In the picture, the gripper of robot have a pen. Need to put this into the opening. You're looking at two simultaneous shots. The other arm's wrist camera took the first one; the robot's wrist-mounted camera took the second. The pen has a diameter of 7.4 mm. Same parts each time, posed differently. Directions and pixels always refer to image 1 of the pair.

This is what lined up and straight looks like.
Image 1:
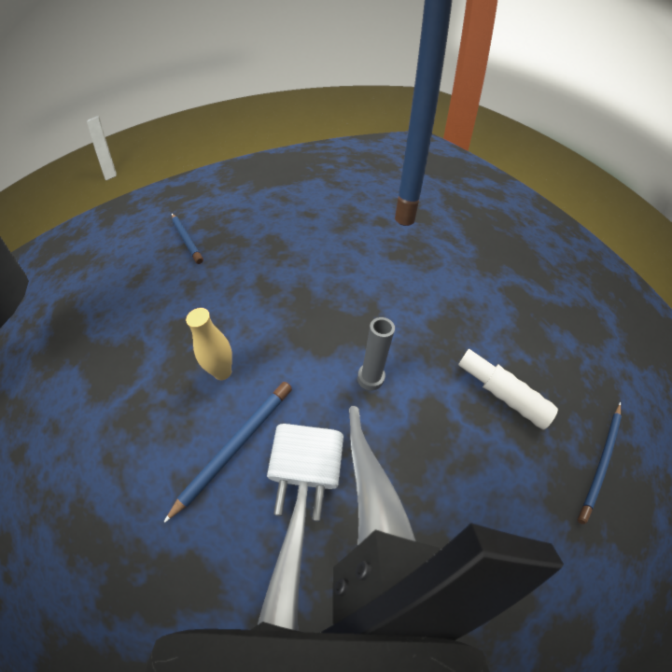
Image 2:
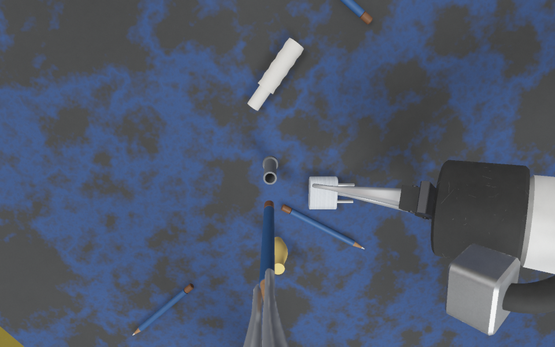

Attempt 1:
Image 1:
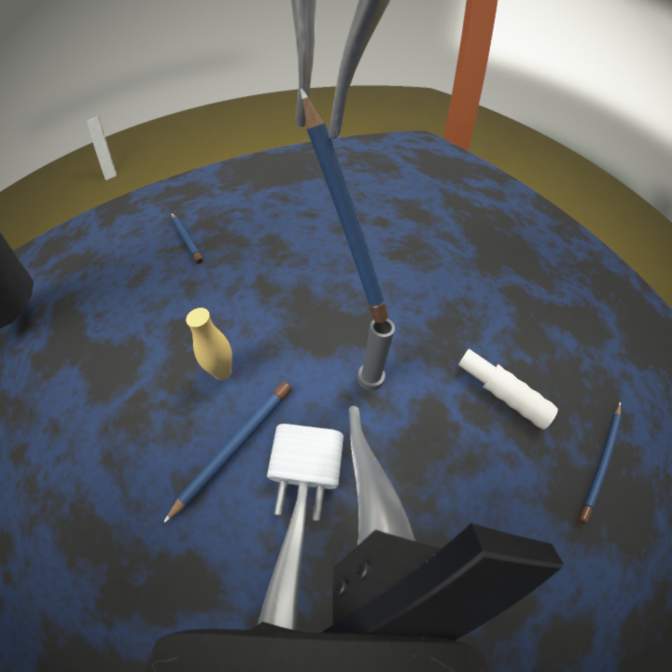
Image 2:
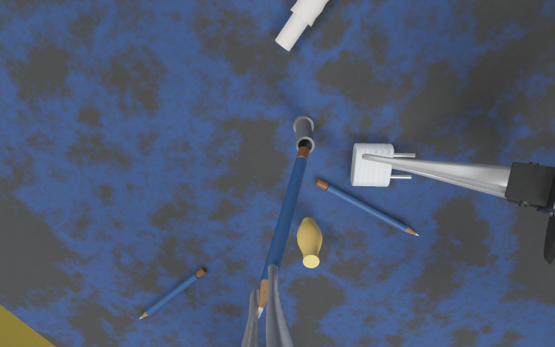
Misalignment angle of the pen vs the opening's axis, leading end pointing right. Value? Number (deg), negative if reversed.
23
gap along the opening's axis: 4.8 mm
